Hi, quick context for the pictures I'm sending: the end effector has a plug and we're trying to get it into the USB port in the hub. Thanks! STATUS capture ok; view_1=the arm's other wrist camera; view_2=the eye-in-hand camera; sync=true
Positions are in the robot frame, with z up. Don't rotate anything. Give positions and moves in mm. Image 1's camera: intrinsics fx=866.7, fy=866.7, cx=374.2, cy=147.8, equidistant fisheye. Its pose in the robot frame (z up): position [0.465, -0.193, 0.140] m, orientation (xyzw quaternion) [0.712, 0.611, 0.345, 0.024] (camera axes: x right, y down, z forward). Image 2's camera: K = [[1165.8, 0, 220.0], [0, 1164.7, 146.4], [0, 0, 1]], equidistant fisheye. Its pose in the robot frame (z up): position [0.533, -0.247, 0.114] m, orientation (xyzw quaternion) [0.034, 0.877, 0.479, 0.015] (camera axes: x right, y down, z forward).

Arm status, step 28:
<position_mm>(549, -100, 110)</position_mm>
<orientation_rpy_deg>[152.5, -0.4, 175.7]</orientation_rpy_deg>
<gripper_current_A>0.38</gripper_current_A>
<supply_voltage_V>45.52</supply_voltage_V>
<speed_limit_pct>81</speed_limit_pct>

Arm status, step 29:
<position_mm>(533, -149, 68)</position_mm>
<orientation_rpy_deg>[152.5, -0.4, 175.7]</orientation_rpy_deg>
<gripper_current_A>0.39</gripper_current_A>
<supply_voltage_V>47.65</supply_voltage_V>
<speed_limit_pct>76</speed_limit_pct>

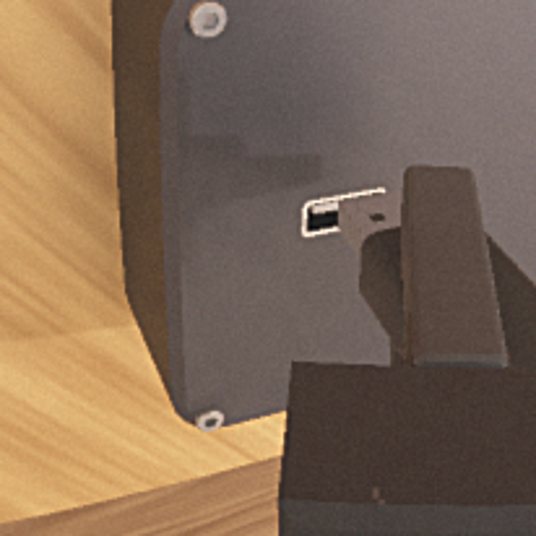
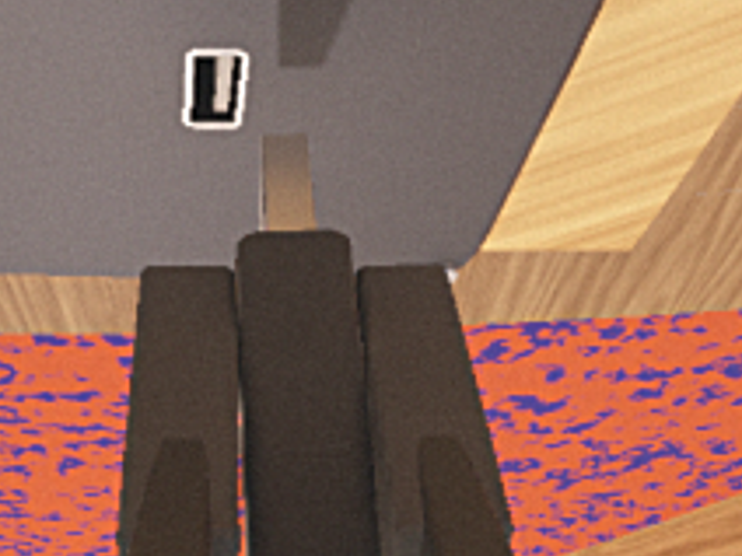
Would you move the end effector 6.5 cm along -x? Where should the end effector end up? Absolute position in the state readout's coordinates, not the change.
(468, -149, 68)

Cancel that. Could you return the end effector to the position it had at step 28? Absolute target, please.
(549, -100, 110)

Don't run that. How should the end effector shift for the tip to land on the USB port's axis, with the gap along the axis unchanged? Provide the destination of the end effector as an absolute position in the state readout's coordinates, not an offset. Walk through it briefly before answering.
Now at (533, -149, 68)
Move by (7, -1, 0)
x: 533 + 7 = 540
y: -149 - 1 = -150
z: 68 + 0 = 68
So: (540, -150, 68)

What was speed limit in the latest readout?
76%
